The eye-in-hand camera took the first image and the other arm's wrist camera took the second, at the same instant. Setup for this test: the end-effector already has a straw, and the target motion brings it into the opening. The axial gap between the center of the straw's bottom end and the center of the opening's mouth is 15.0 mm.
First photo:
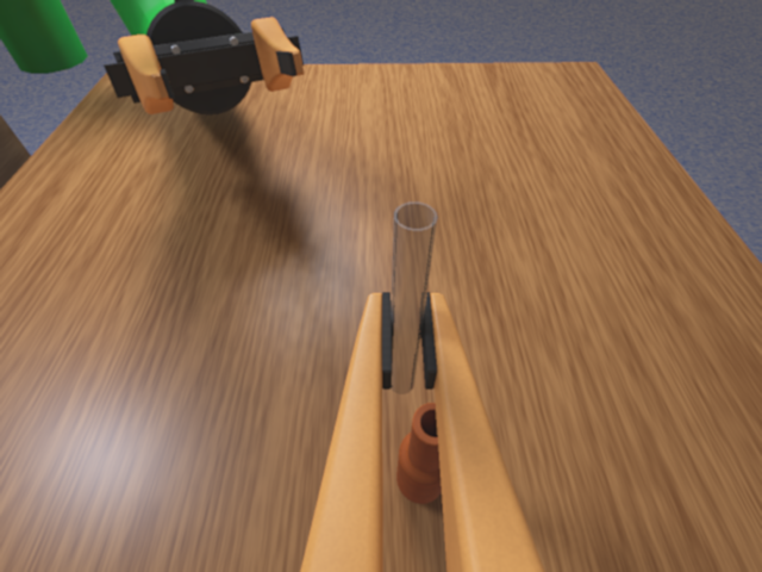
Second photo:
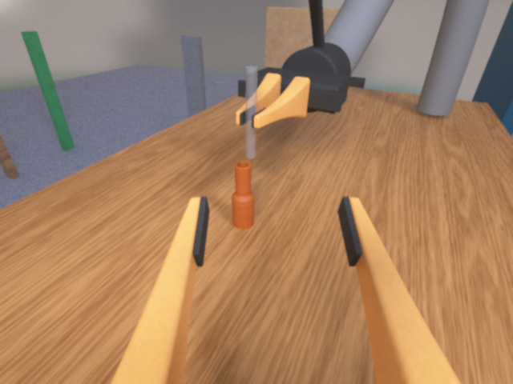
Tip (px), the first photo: [401, 382]
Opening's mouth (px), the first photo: [434, 423]
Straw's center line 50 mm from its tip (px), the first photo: [409, 289]
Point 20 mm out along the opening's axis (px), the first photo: [440, 399]
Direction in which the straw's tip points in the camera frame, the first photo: [0.00, 0.64, 0.77]
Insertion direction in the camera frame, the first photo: [0.00, 0.64, 0.77]
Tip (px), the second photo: [250, 156]
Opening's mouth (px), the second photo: [243, 164]
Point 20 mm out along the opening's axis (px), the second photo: [243, 144]
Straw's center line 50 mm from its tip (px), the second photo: [251, 98]
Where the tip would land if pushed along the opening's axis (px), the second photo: [250, 171]
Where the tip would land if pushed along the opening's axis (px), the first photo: [400, 400]
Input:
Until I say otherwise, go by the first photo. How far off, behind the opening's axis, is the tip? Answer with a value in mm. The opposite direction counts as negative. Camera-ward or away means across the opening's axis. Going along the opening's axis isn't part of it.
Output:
+5.5
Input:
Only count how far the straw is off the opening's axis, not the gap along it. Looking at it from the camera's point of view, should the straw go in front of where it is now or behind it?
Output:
front
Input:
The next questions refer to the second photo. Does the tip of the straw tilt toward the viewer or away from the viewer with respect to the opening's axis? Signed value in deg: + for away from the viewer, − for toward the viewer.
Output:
0
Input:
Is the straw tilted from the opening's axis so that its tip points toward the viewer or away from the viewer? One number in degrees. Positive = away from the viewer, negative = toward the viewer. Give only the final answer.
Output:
0
